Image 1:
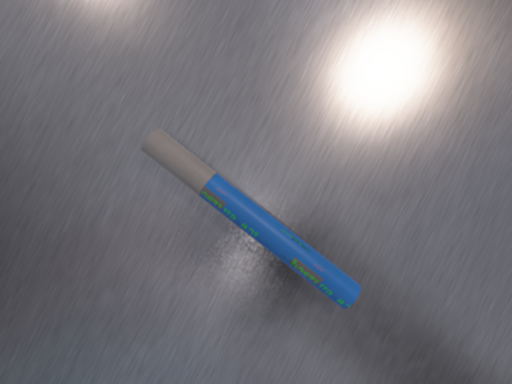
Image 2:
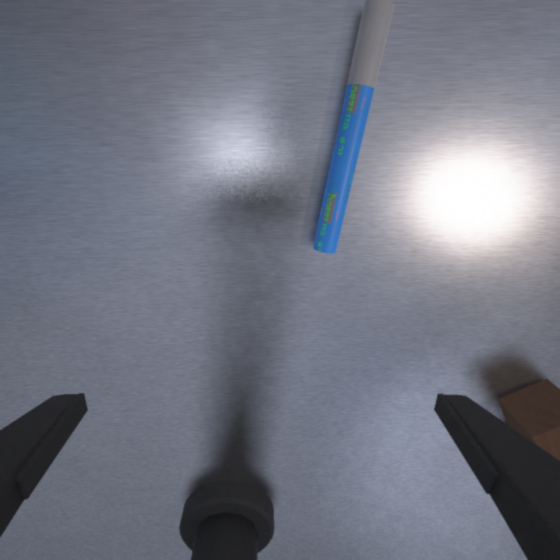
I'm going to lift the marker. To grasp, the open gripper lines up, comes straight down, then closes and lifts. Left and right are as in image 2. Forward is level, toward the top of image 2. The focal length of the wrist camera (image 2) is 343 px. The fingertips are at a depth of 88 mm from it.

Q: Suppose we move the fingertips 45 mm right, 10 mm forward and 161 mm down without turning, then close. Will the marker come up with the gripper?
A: Yes

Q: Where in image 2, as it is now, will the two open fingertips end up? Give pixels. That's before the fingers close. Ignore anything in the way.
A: (266, 223) and (395, 226)

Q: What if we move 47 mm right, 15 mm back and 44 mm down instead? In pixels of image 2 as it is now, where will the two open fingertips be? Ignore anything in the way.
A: (271, 351) and (494, 352)

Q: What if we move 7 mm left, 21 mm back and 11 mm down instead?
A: (95, 430) and (385, 429)

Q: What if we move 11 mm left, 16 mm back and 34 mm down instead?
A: (112, 371) and (358, 372)
